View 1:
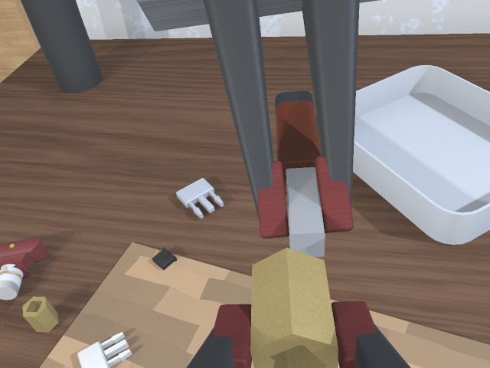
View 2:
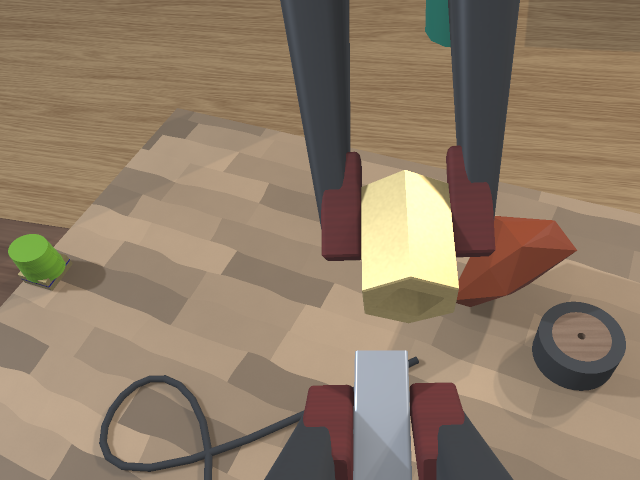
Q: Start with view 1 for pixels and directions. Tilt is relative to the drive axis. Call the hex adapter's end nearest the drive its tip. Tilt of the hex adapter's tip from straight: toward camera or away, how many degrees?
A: Away, 3°
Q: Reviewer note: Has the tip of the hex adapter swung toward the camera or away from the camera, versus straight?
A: The tip has swung 3° away from the camera.
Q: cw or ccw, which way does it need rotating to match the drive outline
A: cw
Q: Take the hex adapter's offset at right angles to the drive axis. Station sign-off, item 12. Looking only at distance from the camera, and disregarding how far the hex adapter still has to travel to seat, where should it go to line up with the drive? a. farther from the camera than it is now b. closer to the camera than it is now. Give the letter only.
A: a
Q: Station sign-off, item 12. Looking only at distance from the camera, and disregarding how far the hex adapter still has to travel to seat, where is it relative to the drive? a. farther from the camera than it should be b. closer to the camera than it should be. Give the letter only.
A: b
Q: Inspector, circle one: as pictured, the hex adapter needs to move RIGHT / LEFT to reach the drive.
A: Right
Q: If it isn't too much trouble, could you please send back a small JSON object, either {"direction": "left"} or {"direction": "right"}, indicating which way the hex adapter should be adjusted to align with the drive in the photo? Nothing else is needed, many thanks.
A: {"direction": "right"}
